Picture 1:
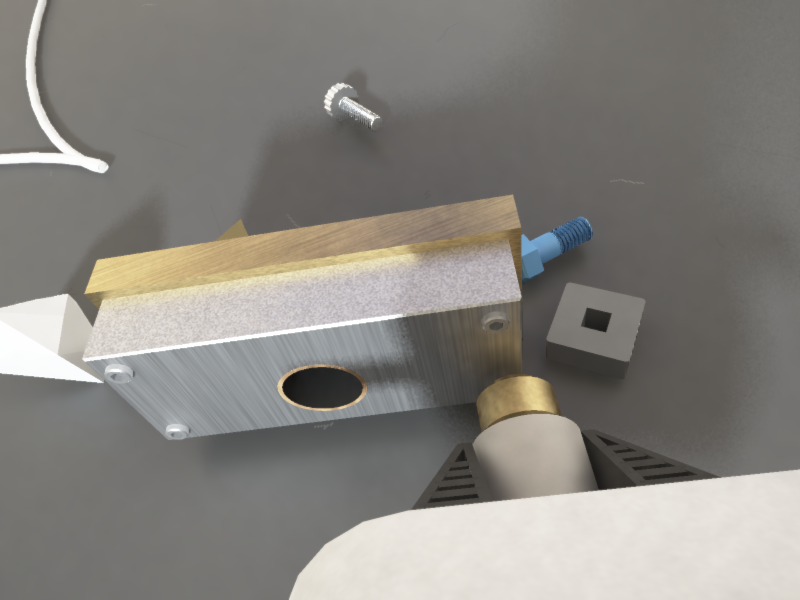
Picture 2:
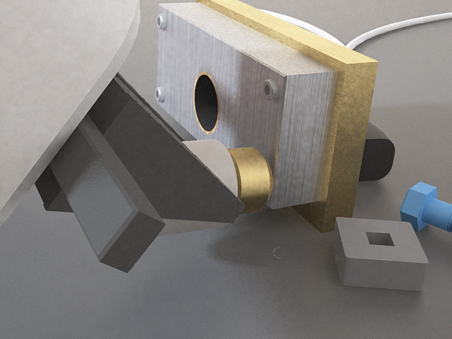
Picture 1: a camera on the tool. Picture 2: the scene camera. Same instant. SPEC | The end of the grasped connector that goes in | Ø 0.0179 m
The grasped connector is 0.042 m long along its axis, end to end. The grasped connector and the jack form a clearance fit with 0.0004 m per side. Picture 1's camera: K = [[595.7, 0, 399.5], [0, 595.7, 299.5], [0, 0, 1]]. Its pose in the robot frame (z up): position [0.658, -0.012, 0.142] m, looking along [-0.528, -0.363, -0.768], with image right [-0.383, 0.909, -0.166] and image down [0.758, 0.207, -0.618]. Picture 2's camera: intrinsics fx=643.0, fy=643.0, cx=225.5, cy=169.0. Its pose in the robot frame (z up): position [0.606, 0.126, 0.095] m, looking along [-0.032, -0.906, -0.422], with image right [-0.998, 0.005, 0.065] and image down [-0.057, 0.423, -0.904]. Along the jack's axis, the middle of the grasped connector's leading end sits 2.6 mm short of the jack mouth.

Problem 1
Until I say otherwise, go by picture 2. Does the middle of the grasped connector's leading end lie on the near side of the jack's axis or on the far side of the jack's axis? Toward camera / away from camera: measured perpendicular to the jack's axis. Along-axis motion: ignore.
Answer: near side
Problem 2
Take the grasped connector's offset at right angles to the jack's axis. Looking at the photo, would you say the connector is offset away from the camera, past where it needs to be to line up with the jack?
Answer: No
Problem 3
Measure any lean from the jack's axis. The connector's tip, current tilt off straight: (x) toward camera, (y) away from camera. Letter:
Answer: y
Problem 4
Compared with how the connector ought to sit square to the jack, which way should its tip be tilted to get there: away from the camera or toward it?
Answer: Toward it
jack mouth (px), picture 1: (322, 388)
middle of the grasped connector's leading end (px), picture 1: (513, 389)
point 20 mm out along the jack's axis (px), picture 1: (319, 470)
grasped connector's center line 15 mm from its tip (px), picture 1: (526, 447)
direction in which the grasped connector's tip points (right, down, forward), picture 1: [-0.07, -0.73, 0.68]
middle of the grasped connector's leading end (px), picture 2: (260, 178)
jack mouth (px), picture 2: (205, 103)
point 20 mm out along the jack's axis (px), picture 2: (147, 108)
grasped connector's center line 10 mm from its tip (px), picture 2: (229, 181)
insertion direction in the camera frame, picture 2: [0.90, -0.13, 0.42]
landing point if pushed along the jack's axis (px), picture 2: (269, 177)
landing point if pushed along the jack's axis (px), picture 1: (511, 380)
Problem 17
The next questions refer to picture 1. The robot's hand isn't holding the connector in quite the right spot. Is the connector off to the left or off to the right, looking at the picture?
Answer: It's off to the right.
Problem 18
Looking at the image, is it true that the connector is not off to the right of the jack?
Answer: No
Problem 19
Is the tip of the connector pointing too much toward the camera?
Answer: No
